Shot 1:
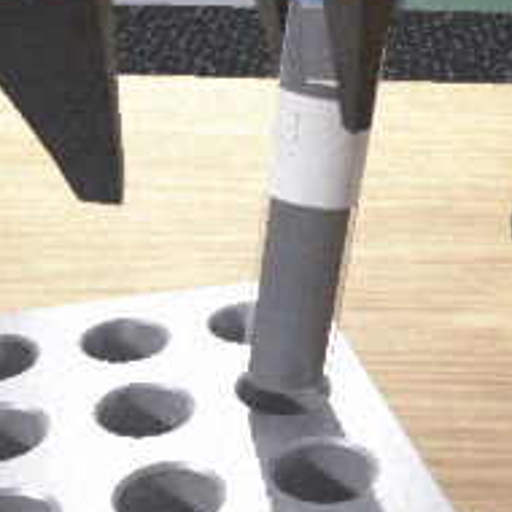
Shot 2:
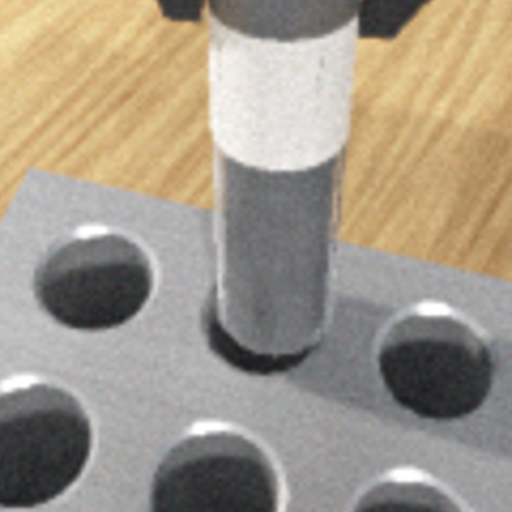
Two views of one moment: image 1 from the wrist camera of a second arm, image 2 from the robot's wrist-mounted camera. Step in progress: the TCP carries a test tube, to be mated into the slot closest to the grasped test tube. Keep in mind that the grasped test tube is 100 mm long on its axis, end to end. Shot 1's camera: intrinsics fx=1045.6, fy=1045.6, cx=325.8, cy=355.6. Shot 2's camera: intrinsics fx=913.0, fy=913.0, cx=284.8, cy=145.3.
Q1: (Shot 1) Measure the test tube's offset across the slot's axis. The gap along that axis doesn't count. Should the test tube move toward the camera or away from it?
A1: away

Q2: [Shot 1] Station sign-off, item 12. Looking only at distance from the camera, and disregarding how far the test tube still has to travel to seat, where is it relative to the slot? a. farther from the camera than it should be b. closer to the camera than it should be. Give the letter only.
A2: b

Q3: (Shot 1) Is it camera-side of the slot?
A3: Yes.

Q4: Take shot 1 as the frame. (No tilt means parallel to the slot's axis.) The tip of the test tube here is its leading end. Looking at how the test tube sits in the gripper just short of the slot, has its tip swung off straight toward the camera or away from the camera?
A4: Its tip has swung 8° toward the camera.

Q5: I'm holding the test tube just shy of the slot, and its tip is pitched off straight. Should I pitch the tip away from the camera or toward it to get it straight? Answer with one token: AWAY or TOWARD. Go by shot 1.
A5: AWAY

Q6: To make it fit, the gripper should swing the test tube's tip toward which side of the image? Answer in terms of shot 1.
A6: Right

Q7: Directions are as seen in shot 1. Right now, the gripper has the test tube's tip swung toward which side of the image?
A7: Left
